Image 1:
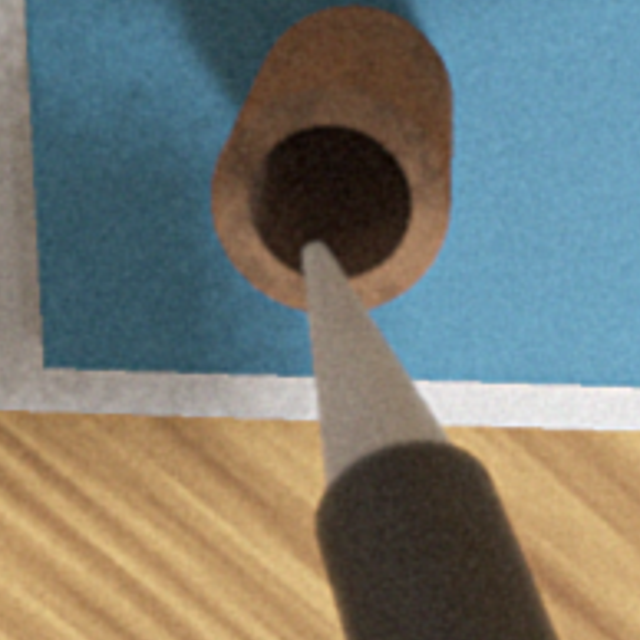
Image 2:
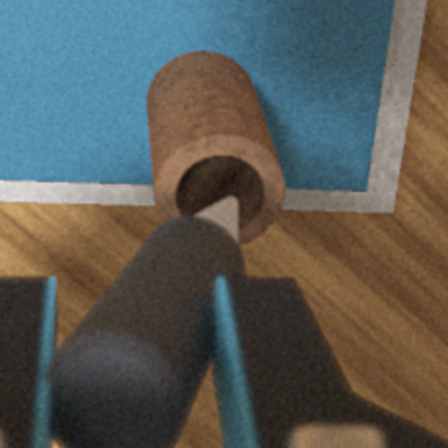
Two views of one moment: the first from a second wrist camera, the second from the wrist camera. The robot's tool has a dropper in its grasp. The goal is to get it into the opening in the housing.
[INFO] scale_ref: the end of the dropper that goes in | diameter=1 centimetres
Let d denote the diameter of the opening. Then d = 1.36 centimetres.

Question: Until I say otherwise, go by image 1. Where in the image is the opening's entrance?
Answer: (330, 204)
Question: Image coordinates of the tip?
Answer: (315, 253)
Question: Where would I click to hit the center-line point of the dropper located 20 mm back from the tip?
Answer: (368, 405)
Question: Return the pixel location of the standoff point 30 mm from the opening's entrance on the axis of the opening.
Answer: (298, 334)
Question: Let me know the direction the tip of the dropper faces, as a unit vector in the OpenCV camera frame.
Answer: [-0.26, -0.57, 0.78]
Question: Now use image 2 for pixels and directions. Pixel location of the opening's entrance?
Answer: (220, 195)
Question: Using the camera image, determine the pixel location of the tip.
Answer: (230, 203)
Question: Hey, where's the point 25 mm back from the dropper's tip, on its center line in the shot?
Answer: (202, 251)
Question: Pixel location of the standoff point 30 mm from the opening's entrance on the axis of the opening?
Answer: (244, 311)
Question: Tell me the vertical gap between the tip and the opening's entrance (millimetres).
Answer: 6
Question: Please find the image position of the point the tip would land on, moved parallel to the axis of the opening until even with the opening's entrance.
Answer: (226, 182)
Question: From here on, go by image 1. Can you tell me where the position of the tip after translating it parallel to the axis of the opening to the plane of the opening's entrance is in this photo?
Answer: (321, 229)
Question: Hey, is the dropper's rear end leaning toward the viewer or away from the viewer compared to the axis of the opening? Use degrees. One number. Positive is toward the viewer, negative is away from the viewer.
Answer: -11.3
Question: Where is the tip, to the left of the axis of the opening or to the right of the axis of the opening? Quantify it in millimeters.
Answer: 0 mm
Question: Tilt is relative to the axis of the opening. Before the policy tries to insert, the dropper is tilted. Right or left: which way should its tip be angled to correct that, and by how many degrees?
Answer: Right, 18.1 degrees
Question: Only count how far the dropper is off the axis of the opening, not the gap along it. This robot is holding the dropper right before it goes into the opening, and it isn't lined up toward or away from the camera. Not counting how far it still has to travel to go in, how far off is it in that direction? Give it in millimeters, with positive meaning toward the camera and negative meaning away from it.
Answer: -2 mm
